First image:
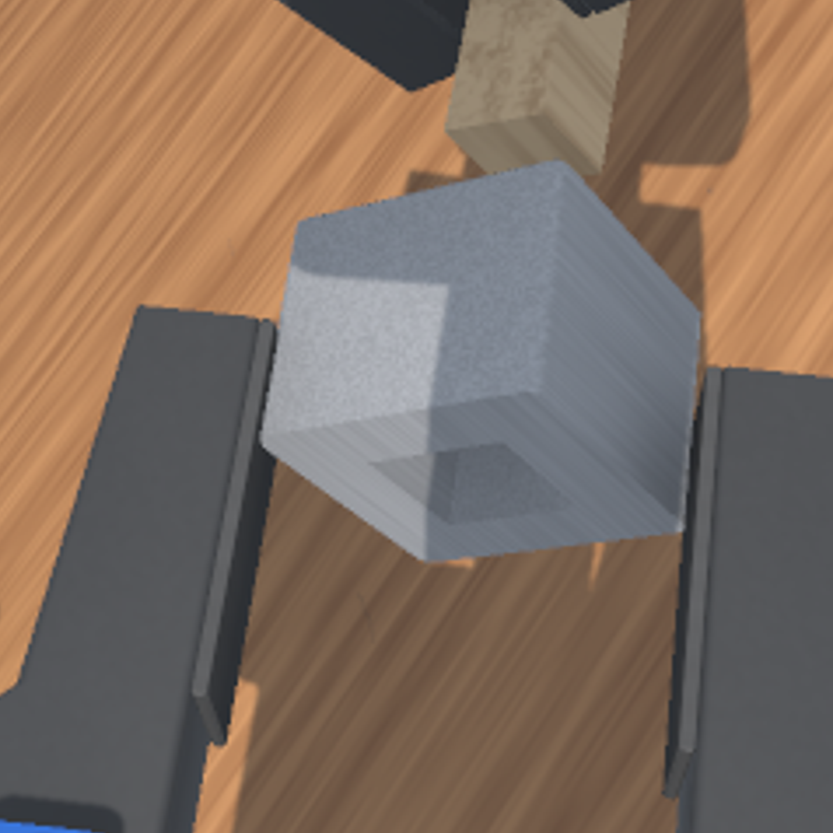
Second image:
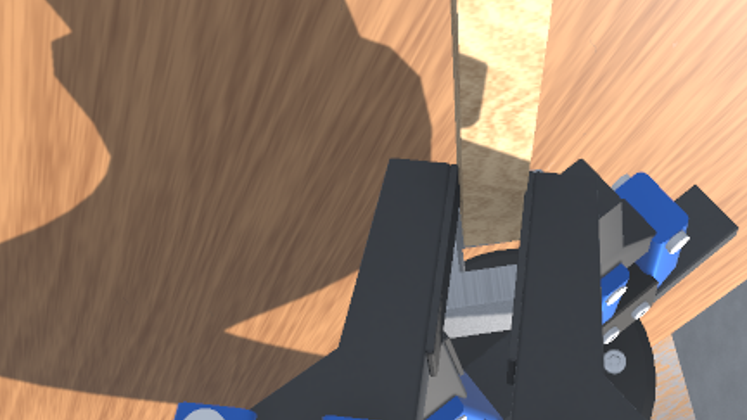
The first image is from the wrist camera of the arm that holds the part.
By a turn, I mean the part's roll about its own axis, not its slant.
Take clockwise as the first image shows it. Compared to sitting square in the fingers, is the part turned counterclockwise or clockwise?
Counterclockwise

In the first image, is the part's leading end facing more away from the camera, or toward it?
Away

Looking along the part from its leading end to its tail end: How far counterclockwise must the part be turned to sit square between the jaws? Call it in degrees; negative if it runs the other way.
31
